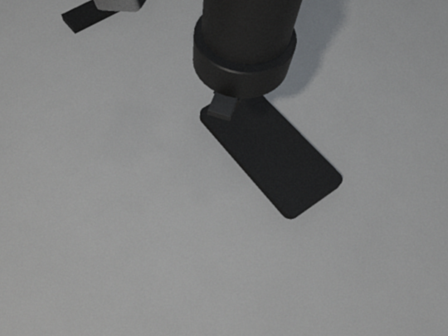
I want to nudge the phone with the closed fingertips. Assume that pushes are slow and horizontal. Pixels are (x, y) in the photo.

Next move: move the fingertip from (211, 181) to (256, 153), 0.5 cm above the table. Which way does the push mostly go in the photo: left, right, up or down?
right

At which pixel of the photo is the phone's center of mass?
(267, 146)

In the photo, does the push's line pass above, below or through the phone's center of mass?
Through it

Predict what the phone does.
It slides along with almost no turn.
